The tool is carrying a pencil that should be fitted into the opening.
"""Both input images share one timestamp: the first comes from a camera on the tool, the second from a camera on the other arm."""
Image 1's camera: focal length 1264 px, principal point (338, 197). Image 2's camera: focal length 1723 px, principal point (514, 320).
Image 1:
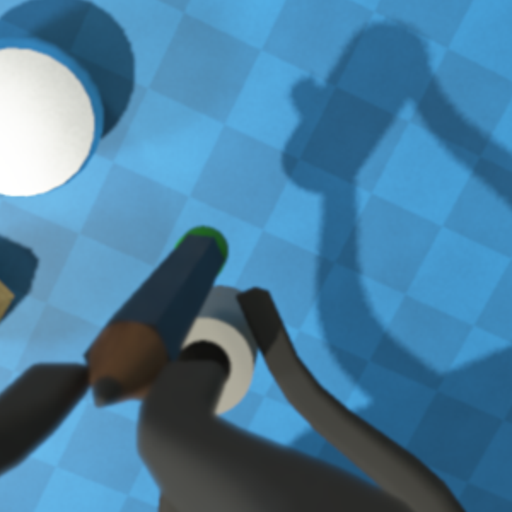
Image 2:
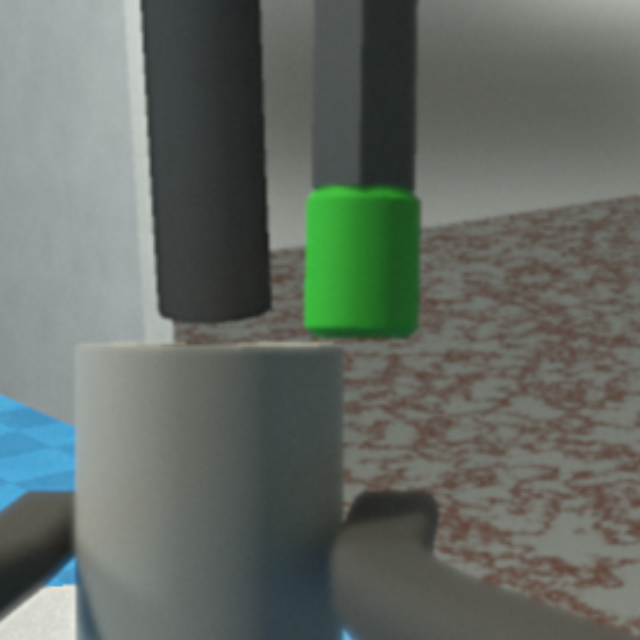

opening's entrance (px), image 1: (203, 367)
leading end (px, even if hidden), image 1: (203, 250)
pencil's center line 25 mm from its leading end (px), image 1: (193, 265)
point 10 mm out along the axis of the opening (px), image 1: (198, 378)
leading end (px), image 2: (361, 338)
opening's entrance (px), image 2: (211, 344)
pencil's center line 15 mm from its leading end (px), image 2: (364, 173)
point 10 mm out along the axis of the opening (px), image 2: (210, 216)
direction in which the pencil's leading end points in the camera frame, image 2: [-0.02, 1.00, 0.00]
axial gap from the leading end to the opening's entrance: 0 mm
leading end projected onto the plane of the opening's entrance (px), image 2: (361, 340)
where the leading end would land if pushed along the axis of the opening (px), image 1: (203, 250)

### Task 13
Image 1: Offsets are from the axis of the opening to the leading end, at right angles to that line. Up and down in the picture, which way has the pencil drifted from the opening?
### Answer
Up

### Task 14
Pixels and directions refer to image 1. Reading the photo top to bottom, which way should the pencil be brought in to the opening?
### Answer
Toward the bottom

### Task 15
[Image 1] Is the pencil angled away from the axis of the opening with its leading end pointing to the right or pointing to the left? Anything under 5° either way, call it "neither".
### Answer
neither

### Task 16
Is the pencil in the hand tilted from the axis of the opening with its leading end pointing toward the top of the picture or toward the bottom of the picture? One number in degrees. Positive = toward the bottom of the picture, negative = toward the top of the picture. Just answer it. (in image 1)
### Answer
0
